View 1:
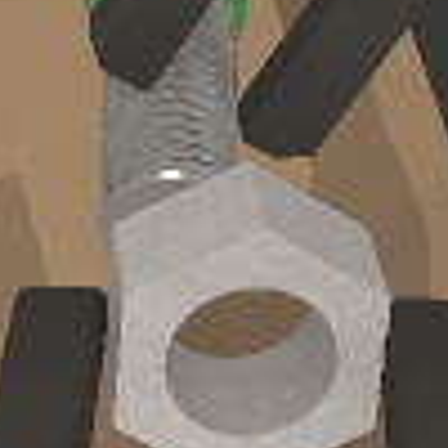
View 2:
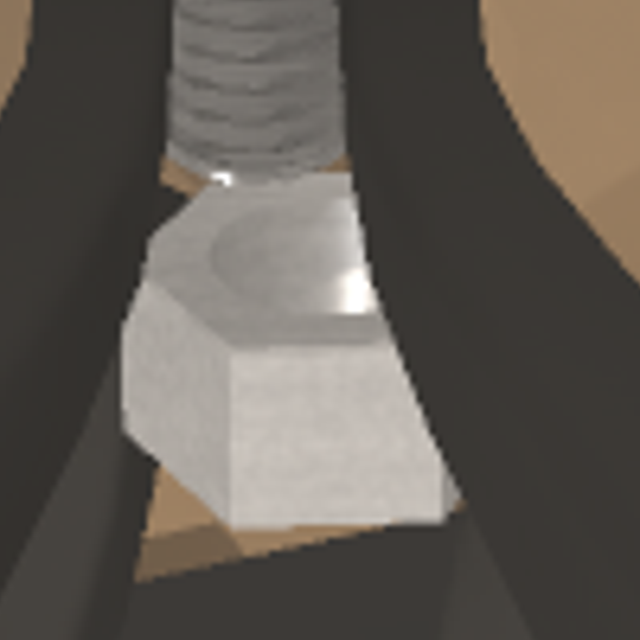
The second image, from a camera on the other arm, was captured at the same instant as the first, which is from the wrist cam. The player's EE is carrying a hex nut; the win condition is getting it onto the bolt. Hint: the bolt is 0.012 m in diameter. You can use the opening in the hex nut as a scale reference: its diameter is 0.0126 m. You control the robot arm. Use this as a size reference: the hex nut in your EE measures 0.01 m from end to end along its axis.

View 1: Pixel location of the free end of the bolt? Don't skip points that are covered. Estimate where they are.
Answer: (173, 234)
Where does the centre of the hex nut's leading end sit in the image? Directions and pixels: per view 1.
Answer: (234, 287)
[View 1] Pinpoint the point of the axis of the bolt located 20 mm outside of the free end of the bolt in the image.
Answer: (177, 407)
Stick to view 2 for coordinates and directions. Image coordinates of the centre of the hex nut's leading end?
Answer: (324, 254)
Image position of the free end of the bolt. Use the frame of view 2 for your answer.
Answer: (254, 123)
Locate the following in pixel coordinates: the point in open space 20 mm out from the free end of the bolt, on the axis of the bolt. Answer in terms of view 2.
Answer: (253, 421)
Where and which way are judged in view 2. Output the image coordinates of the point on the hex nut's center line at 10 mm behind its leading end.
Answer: (324, 420)
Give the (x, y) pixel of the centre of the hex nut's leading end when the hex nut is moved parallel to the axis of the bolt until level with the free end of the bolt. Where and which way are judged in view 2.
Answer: (325, 151)
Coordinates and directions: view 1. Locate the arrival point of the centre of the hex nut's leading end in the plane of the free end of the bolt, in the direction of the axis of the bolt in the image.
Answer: (231, 233)
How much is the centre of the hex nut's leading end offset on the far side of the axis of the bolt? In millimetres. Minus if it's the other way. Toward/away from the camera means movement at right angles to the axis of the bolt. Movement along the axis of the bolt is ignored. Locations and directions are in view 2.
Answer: -2.4
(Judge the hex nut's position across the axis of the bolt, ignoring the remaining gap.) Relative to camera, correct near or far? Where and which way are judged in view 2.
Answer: Far
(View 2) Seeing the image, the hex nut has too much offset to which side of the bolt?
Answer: The right
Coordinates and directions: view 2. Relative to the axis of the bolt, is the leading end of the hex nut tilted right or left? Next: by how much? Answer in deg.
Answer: 1° left
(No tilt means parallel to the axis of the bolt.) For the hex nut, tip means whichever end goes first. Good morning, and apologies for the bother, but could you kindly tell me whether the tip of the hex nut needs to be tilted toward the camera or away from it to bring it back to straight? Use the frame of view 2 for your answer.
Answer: Toward
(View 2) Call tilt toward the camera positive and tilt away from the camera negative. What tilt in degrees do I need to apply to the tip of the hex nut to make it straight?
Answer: +8°
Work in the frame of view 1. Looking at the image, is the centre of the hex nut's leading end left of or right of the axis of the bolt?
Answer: right
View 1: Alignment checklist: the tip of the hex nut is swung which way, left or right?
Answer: left
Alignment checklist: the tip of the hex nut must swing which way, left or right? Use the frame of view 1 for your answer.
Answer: right
